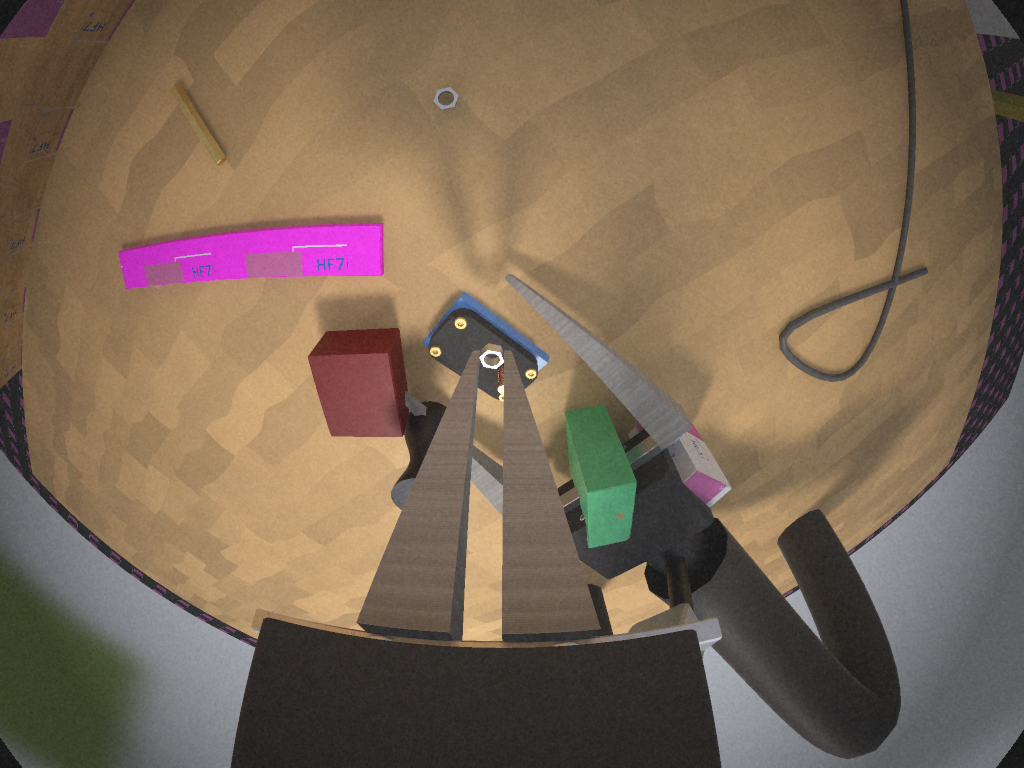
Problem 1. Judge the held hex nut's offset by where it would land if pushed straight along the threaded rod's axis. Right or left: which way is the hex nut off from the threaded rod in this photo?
It's off to the left.
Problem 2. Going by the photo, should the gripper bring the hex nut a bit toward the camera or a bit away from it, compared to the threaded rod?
A bit away from the camera, 27 mm.
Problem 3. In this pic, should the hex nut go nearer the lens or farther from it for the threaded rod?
Farther
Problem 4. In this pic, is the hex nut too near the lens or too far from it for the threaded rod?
Too near
